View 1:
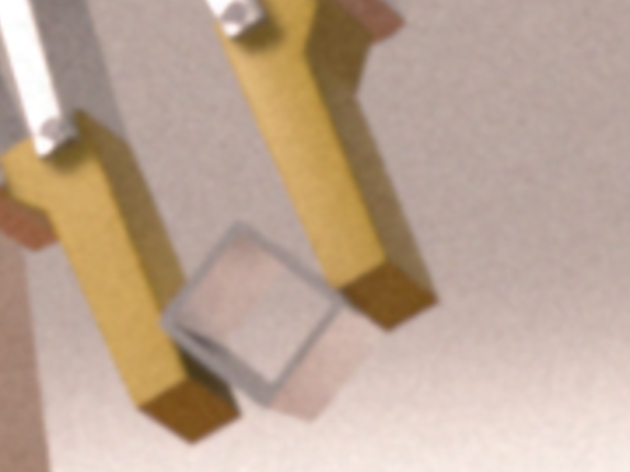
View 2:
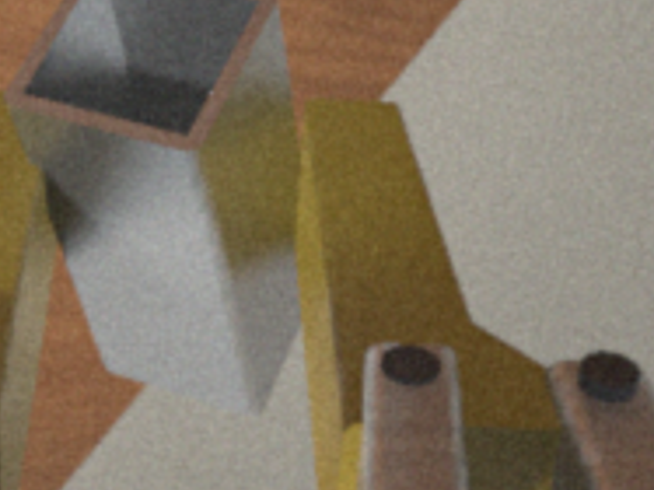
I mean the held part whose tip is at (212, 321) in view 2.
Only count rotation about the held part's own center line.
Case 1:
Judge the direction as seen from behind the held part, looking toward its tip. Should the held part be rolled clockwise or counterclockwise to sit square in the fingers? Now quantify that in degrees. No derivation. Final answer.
23° counterclockwise
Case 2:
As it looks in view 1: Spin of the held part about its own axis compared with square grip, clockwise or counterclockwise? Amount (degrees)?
23° counterclockwise
